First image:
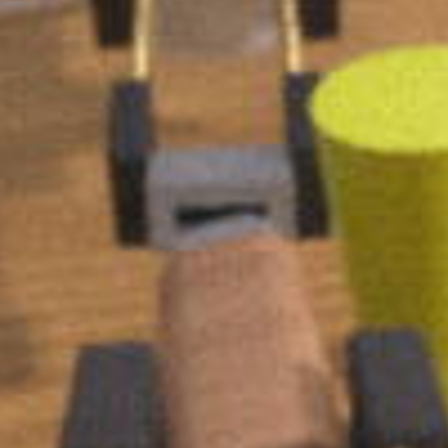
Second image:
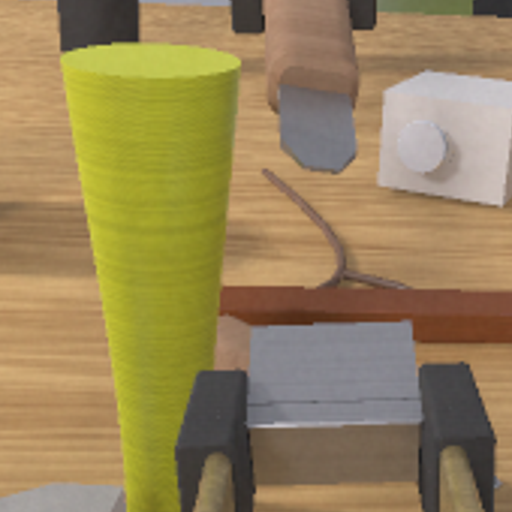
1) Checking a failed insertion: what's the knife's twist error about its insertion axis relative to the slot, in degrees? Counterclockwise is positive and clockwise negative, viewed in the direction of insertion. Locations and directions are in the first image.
13°

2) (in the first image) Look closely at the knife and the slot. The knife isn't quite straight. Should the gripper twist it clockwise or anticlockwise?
clockwise

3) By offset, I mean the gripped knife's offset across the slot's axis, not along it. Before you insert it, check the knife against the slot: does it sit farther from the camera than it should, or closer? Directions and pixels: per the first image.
Closer

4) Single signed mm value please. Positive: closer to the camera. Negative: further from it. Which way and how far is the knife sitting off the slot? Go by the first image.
11

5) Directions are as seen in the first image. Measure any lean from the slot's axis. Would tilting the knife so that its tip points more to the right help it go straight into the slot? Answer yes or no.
yes

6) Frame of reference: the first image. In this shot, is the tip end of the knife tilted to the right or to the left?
It's tilted to the left.
